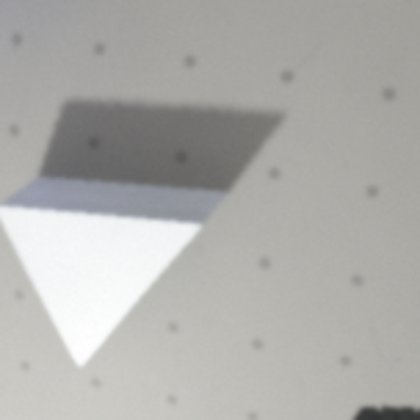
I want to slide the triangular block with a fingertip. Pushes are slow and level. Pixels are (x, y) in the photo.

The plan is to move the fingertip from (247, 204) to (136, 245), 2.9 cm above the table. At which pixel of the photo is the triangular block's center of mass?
(105, 250)

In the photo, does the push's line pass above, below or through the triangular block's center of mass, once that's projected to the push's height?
Through it

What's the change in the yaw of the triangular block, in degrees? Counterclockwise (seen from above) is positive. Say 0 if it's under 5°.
0
